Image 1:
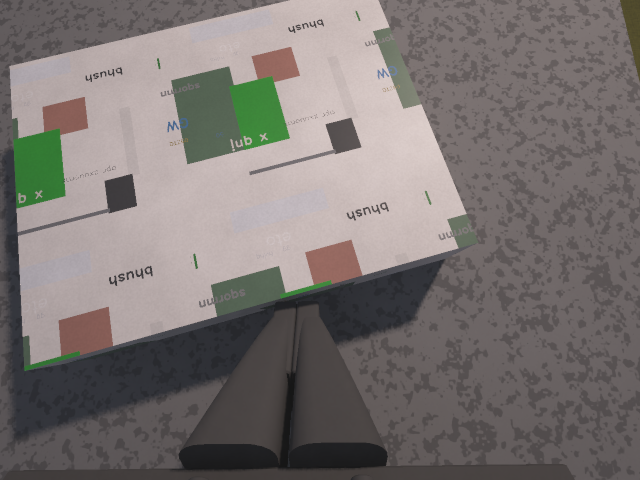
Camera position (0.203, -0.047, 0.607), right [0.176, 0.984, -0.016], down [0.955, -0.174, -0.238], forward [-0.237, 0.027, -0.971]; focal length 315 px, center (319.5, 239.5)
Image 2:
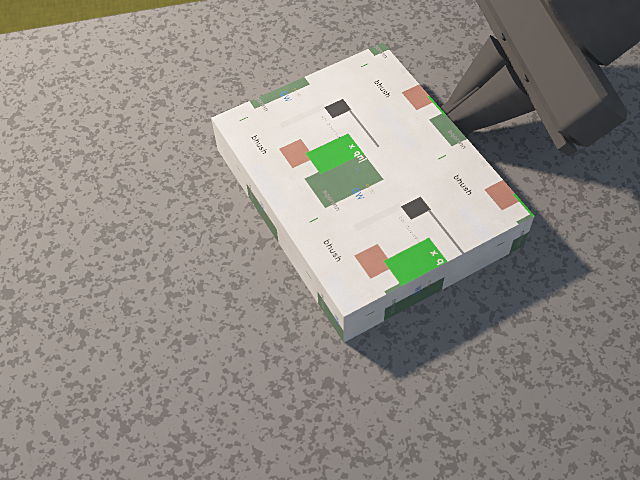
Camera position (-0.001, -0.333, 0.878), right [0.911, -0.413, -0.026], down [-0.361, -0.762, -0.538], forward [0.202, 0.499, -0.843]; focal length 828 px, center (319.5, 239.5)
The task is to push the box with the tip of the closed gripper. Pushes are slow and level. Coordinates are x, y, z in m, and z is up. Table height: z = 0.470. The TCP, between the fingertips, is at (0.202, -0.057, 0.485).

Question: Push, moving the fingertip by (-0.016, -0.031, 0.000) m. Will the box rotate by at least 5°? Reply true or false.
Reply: true

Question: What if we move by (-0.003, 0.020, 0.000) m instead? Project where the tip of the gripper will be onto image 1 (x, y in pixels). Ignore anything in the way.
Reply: (349, 303)

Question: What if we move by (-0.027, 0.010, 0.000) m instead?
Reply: (314, 247)

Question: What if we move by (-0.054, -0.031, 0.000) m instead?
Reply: (203, 201)
